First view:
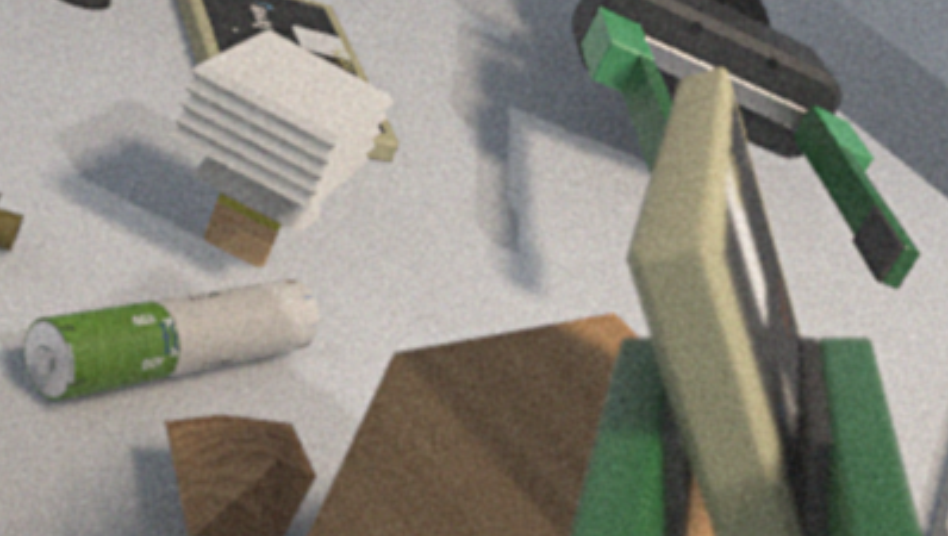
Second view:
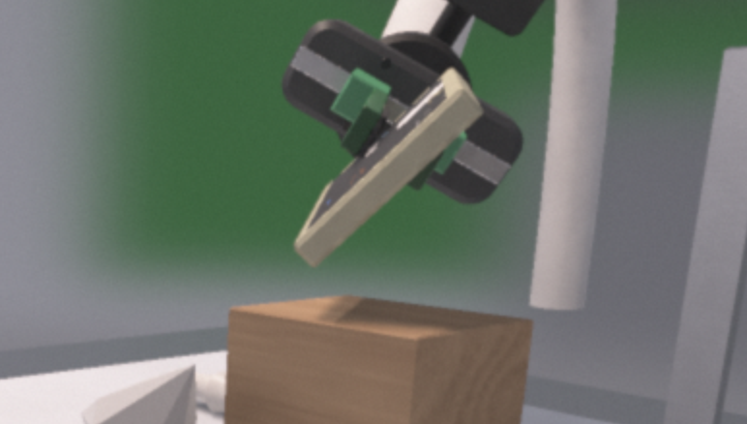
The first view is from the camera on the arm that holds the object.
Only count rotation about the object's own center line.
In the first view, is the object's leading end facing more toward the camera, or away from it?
Away
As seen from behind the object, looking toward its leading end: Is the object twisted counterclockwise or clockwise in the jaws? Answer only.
Counterclockwise
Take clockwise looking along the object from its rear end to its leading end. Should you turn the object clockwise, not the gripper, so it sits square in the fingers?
Yes
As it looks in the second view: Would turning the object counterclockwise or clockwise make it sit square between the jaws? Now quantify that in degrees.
15 degrees counterclockwise
